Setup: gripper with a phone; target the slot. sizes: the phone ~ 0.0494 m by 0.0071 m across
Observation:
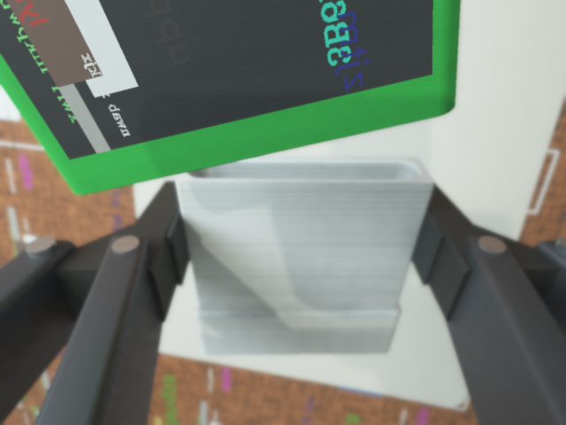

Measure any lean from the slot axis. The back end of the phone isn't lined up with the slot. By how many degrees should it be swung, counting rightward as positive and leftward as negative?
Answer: +14°
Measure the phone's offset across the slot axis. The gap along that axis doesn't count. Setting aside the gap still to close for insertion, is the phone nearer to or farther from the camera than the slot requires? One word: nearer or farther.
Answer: nearer
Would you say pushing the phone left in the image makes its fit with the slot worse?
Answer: Yes
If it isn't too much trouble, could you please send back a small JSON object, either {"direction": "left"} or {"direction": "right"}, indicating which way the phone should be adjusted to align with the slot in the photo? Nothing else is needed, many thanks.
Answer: {"direction": "right"}
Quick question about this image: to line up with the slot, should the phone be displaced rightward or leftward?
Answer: It should be displaced rightward.
